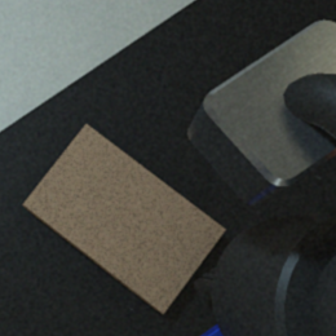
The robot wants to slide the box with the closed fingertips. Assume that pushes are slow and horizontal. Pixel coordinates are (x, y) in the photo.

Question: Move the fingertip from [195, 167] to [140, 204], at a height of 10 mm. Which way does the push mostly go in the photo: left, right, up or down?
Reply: left

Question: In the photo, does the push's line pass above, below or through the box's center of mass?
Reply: Through it

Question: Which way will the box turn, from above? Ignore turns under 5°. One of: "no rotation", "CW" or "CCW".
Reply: no rotation
